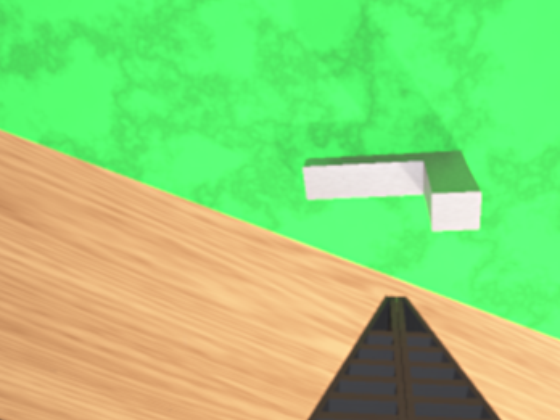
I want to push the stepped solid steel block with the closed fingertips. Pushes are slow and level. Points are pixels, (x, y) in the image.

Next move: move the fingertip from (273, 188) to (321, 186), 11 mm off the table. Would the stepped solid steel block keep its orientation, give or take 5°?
Yes
